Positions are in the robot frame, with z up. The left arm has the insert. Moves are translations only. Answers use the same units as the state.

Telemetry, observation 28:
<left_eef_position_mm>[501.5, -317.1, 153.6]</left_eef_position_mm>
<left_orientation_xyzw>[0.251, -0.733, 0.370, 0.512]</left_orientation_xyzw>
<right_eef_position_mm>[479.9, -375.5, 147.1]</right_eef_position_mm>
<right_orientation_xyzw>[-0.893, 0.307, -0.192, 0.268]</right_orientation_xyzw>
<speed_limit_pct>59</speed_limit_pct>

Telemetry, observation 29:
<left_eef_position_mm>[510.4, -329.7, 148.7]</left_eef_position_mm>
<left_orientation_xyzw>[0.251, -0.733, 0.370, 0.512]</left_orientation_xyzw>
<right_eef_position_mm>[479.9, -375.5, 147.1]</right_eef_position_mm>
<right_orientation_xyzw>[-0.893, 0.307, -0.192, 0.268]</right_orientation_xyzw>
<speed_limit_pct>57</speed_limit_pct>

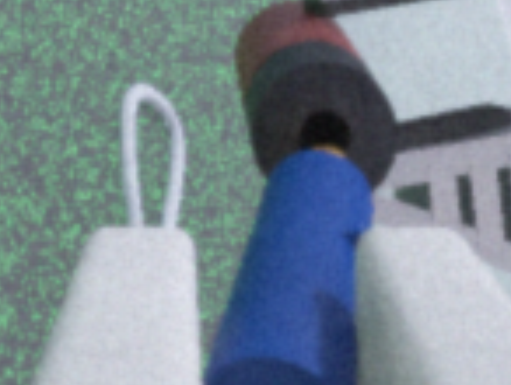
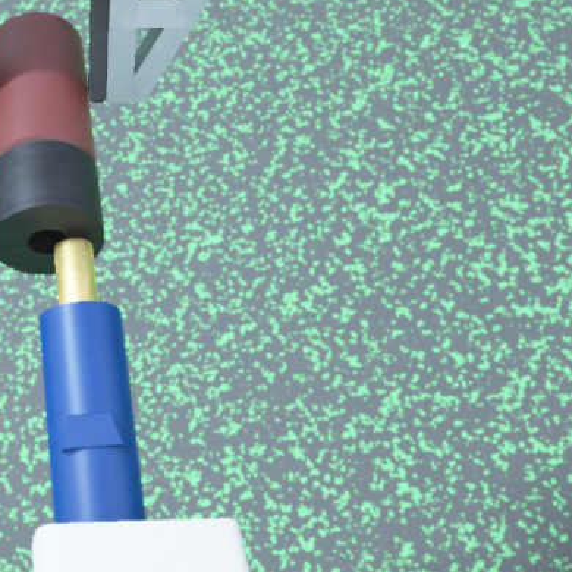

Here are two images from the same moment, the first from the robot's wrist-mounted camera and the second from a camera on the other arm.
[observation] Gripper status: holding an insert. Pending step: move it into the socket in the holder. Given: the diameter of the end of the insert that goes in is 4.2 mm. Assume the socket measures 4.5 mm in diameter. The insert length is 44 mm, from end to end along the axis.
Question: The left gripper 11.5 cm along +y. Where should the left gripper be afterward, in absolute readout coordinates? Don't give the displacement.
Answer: [510.4, -214.7, 148.7]

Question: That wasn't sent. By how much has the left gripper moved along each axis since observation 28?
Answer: [8.9, -12.6, -4.9]
